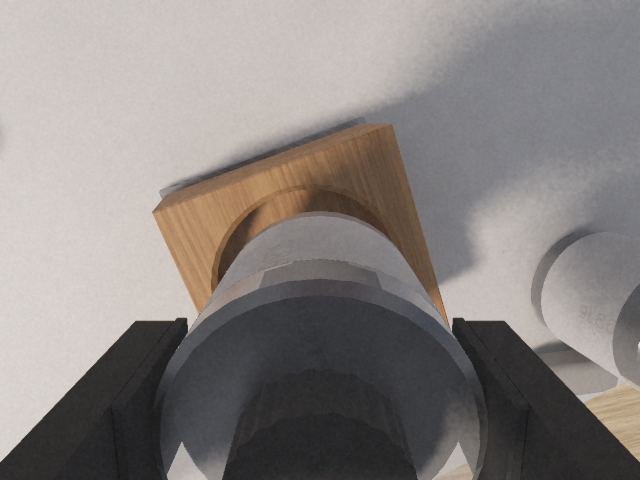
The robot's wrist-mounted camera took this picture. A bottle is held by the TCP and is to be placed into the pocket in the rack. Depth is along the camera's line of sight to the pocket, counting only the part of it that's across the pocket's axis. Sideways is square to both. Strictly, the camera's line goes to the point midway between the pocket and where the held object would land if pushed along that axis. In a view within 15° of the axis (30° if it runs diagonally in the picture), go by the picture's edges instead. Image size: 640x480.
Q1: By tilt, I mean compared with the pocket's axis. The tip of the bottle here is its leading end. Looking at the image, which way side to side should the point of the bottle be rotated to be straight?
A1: Left
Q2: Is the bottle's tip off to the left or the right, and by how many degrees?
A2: The right, 9°
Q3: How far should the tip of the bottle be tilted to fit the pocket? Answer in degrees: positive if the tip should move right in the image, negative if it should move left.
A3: -9°
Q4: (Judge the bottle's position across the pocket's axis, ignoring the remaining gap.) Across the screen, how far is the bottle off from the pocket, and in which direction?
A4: 1 mm to the left
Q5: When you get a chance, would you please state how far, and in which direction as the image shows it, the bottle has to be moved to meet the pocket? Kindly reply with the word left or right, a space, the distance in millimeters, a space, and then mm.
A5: right 1 mm
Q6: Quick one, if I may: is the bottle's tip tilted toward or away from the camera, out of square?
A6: Away
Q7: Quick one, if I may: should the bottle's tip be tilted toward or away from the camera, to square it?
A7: Toward
